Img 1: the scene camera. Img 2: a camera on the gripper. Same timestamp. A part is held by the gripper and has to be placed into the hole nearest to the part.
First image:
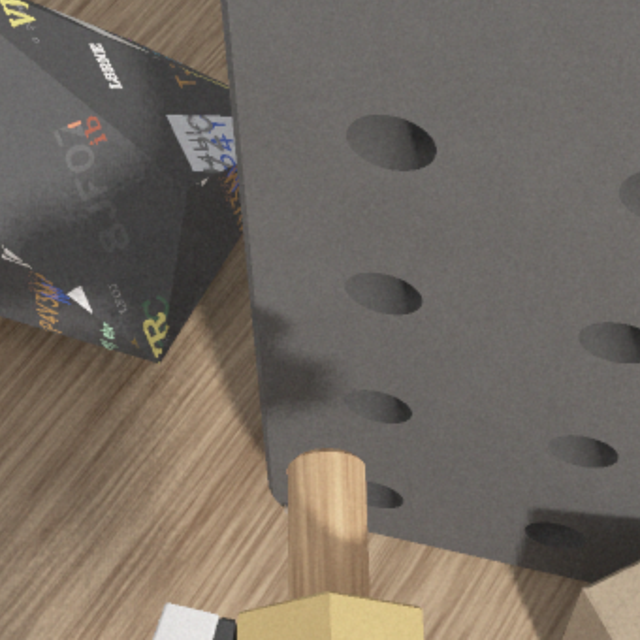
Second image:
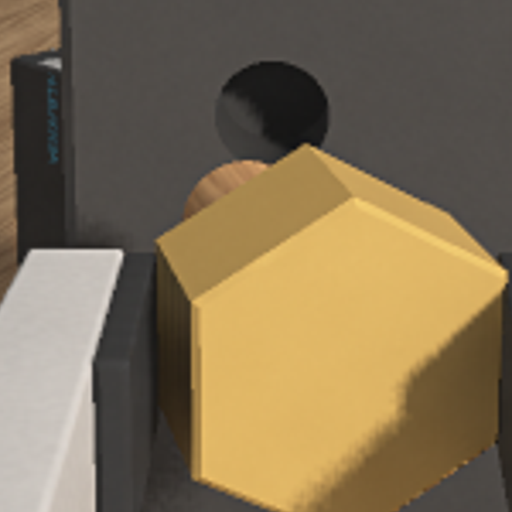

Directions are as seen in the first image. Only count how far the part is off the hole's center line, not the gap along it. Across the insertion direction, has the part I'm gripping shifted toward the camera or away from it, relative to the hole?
It has shifted away from the camera.
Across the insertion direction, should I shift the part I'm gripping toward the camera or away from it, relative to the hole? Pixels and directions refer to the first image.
I should shift it toward the camera.
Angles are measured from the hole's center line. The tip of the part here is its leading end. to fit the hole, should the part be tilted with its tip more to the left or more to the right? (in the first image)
right
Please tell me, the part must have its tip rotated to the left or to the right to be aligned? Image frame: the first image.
To the right.
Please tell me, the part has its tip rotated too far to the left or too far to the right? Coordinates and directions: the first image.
Too far to the left.
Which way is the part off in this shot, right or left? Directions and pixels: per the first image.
It's off to the left.
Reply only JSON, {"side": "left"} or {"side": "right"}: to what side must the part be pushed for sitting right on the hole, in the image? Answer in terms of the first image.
{"side": "right"}
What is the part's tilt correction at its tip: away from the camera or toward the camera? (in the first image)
The tip needs 3° toward the camera.
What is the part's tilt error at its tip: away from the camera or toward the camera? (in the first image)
The tip is off by 3° away from the camera.
